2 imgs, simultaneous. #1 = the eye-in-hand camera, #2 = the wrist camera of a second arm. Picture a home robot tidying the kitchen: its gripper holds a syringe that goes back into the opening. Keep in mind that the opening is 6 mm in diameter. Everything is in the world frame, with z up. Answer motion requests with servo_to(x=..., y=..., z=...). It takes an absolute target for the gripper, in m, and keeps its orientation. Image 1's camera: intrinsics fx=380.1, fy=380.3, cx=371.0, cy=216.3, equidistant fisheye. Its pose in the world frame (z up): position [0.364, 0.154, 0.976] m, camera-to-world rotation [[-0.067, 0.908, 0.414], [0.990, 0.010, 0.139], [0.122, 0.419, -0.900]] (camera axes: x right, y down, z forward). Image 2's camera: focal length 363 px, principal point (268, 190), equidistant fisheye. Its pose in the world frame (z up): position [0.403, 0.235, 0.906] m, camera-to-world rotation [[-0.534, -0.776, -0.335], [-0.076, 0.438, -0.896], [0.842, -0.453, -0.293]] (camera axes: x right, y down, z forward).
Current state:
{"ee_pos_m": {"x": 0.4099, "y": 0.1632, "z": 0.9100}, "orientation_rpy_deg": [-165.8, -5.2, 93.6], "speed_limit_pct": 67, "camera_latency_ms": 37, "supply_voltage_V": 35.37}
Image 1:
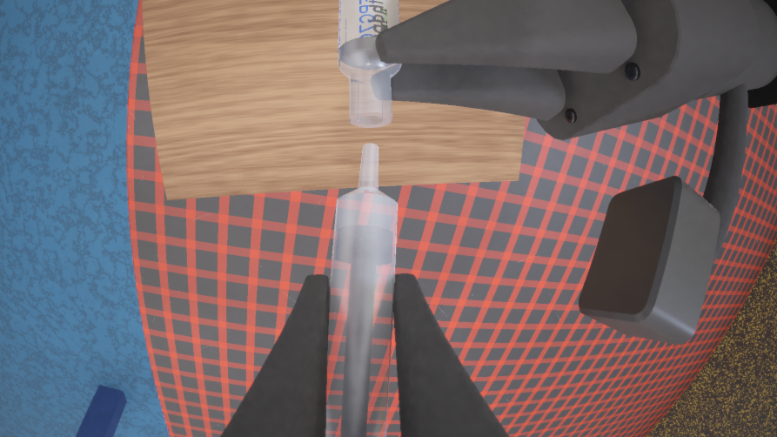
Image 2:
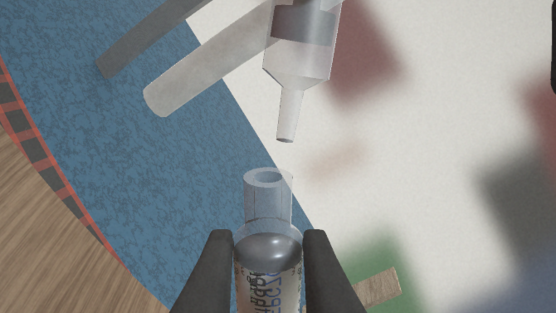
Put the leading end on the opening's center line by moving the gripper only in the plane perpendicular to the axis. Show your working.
Now at {"x": 0.4099, "y": 0.1632, "z": 0.9100}
Move by {"x": 0.0018, "y": 0.0005, "z": -0.0028}
x: 0.4099 + 0.0018 = 0.4117
y: 0.1632 + 0.0005 = 0.1637
z: 0.9100 - 0.0028 = 0.9072
=> servo_to(x=0.4117, y=0.1637, z=0.9072)
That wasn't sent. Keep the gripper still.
servo_to(x=0.4099, y=0.1632, z=0.9100)
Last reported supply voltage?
35.37 V
